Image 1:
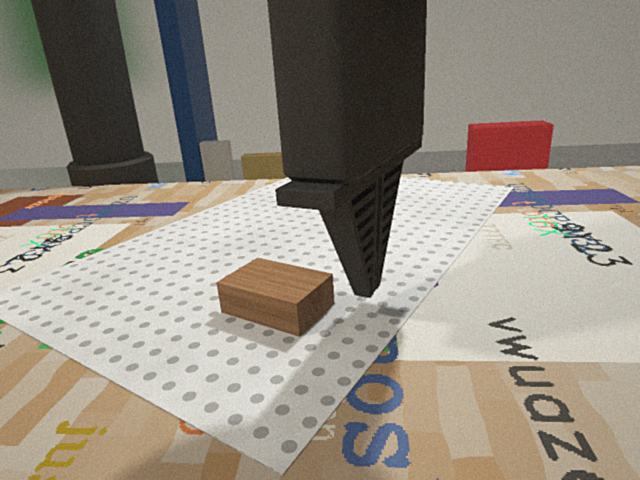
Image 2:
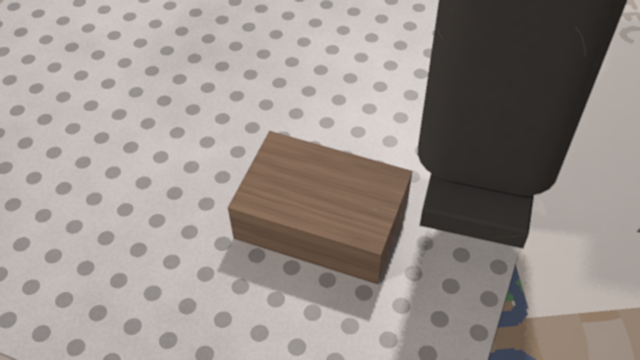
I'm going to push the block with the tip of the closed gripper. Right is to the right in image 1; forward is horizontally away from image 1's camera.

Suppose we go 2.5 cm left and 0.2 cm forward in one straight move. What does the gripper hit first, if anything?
The block
